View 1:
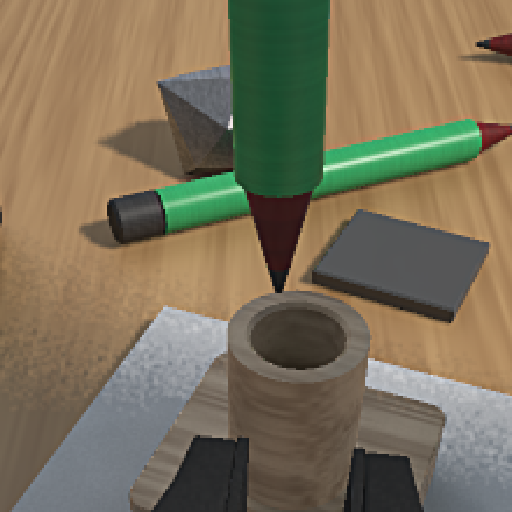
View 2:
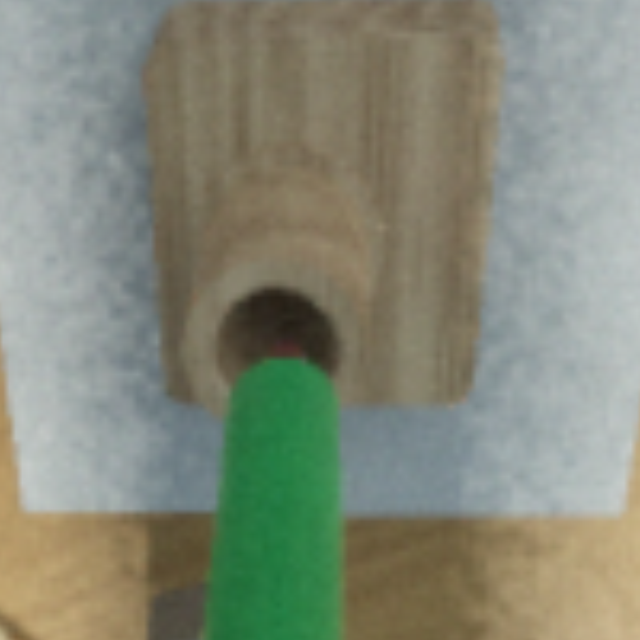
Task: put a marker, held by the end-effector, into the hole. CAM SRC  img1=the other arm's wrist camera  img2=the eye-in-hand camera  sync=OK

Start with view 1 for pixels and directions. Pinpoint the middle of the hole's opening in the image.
[298, 334]
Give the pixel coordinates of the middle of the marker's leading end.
[278, 291]
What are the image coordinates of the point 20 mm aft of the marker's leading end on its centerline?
[278, 170]
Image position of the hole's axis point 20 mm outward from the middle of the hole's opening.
[304, 223]
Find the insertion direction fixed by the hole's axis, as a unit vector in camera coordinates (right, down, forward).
[-0.01, 0.67, 0.74]
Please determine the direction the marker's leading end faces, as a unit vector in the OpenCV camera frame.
[0.02, 0.70, 0.71]
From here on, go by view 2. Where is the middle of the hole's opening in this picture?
[274, 352]
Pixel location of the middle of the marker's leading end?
[286, 341]
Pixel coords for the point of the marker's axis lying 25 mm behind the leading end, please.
[281, 437]
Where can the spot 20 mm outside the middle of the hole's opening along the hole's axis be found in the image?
[264, 432]
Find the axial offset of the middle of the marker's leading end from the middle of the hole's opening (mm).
5.9
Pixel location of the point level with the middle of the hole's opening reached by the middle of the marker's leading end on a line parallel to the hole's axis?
[288, 319]
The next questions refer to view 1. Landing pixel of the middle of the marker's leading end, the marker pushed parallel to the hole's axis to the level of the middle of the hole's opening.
[277, 321]
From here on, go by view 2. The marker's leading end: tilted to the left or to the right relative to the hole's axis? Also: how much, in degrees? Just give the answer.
1° left
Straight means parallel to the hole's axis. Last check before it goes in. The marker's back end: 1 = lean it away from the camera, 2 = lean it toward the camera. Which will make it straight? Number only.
1
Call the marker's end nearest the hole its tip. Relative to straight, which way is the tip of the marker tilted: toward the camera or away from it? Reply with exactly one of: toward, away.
away
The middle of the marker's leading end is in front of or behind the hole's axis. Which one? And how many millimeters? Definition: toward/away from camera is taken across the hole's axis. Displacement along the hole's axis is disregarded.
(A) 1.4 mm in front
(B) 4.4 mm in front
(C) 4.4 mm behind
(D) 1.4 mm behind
B
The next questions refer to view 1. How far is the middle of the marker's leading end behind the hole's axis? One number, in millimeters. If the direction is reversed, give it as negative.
3.0
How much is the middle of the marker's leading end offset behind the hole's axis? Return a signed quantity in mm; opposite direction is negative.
3.0
